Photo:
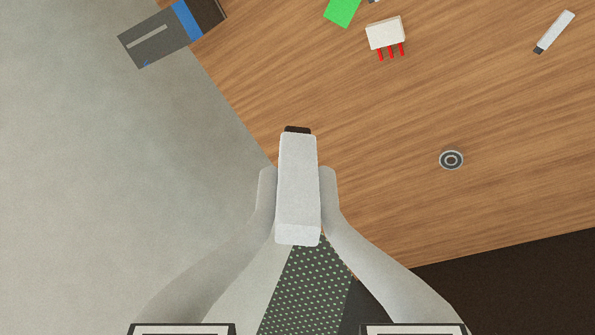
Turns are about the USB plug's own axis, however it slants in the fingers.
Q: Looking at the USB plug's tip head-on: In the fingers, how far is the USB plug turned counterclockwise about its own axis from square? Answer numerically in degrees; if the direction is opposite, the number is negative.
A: 7

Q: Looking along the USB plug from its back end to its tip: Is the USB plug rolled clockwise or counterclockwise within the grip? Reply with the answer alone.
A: Clockwise

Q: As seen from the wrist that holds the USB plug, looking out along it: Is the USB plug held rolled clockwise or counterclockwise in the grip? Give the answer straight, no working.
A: Clockwise

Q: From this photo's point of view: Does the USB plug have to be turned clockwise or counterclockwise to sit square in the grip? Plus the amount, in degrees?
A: Counterclockwise, 7 deg
